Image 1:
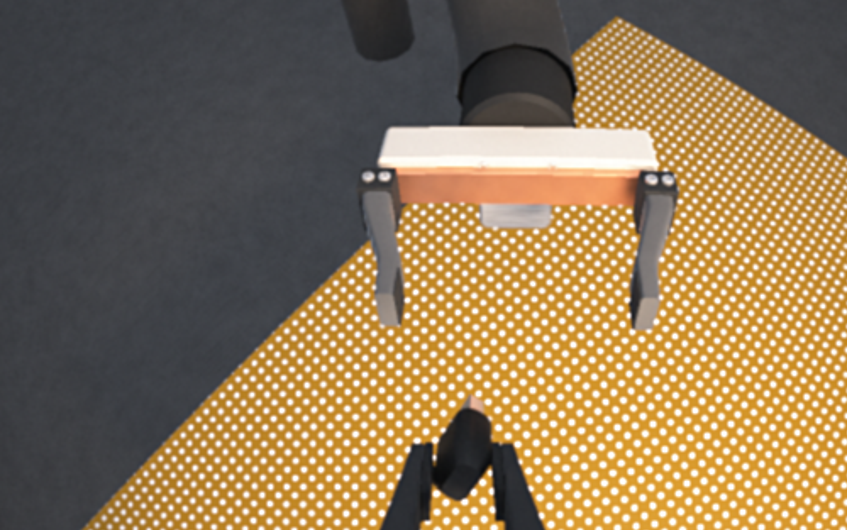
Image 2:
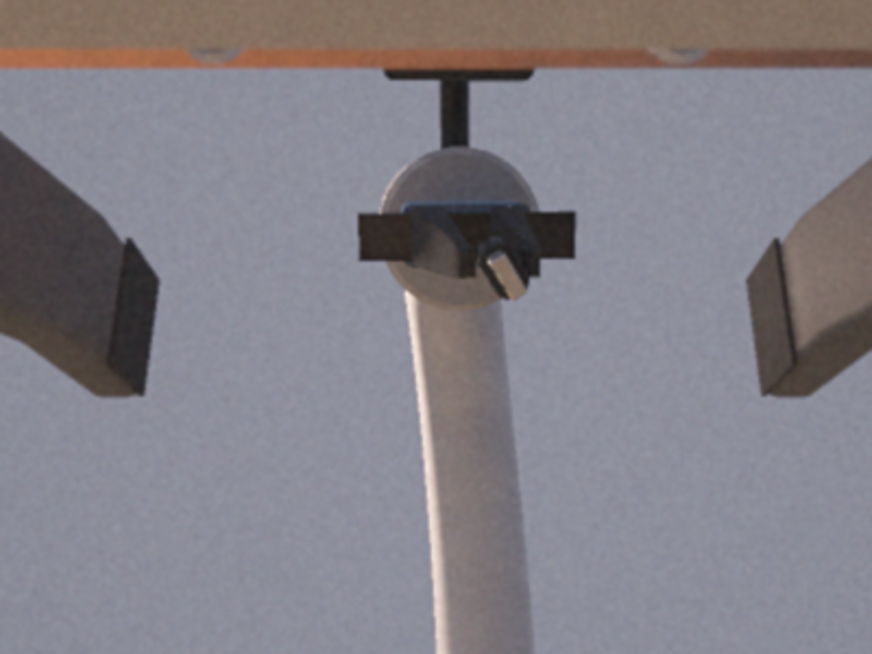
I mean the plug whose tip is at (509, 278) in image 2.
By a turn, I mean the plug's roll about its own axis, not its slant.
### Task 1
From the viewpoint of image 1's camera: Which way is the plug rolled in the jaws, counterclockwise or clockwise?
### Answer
clockwise
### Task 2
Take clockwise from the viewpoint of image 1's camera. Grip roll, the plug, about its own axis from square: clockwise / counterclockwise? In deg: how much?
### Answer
31 degrees clockwise
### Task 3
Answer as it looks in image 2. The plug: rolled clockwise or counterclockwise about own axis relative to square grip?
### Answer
counterclockwise
